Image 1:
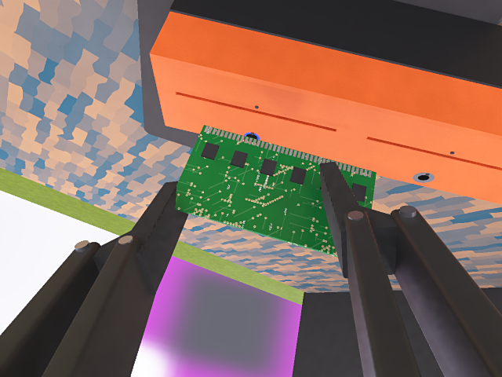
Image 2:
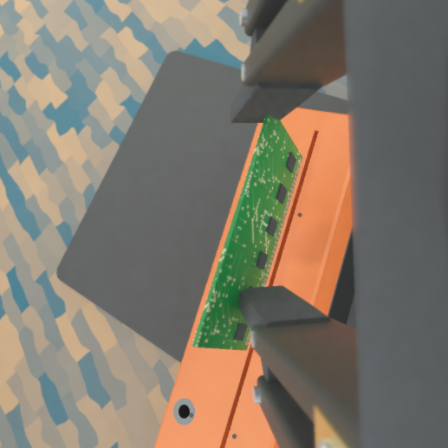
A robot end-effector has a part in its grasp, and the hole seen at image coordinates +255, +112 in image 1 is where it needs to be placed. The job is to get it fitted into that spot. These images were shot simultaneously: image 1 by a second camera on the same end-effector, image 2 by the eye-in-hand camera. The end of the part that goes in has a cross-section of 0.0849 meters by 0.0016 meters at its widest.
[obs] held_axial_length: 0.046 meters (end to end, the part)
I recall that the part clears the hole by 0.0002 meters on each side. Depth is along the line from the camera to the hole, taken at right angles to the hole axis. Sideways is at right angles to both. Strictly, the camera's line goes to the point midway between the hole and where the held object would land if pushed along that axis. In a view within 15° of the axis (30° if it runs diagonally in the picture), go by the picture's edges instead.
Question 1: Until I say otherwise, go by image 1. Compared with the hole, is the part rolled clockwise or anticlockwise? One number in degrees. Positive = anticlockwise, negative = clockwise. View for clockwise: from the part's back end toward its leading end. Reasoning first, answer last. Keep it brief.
Across its leading end, its midline runs from [208, 126] to [371, 171]
Matched to the hole, that would run from [207, 124] to [370, 173]
So it's rolled about 2° anticlockwise
So: 2
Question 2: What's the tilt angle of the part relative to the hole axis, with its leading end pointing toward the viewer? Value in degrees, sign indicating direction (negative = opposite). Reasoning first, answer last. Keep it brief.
If it were straight, the part would be seen about 56° from end-on
It's seen about 54° from end-on
Its back end leans 56 - 54 = 2° toward the viewer, so its leading end points away from the viewer
So: -2
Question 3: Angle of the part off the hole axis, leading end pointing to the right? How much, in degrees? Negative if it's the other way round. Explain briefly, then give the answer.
Leading end at [288, 148]
30 mm back along its center line: [273, 202]
If it were straight, that would be at [277, 204]
The difference has a component of 4.9 px to the left
At about 2.28 px/mm, that's 4.9 / 2.28 = 2.1 mm
Its back end leans asin(2.1 / 30) = 4° that way, so its leading end points to the right
So: 4
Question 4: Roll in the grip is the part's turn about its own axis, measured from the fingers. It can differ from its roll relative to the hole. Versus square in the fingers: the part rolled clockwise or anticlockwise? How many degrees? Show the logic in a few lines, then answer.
Across its leading end, its midline runs from [208, 126] to [371, 171]
Square in the fingers, that would run from [210, 138] to [377, 160]
So it's rolled about 13° clockwise
So: 13 degrees clockwise
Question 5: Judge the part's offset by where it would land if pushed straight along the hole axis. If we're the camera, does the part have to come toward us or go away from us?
away from us
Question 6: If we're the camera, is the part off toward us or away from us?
toward us
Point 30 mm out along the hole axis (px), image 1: [243, 160]
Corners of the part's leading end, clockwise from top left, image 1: [207, 125], [372, 170], [371, 172], [208, 127]
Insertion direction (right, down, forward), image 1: [0.20, -0.87, 0.45]
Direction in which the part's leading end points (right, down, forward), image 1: [0.27, -0.84, 0.47]
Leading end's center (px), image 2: [274, 249]
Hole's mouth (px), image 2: [291, 213]
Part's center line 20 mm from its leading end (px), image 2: [259, 237]
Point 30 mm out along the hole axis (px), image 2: [269, 196]
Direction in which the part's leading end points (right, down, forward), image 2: [0.32, 0.32, 0.89]
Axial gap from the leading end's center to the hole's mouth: 21.3 mm
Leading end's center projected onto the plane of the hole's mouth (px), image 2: [290, 256]
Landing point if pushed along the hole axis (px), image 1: [295, 114]
